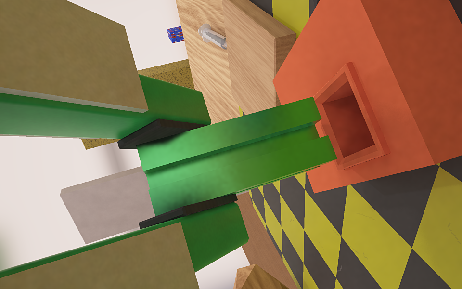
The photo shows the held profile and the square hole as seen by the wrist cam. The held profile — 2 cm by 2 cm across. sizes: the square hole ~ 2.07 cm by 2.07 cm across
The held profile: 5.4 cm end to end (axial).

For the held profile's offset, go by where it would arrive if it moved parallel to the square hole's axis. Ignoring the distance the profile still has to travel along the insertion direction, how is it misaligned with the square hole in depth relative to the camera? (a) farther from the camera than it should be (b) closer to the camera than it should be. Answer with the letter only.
a
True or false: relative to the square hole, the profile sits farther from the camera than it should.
True
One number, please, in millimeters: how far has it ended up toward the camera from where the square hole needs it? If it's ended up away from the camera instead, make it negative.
-3.3 mm
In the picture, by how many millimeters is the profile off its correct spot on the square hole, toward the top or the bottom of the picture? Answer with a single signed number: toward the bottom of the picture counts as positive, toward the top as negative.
+1.4 mm
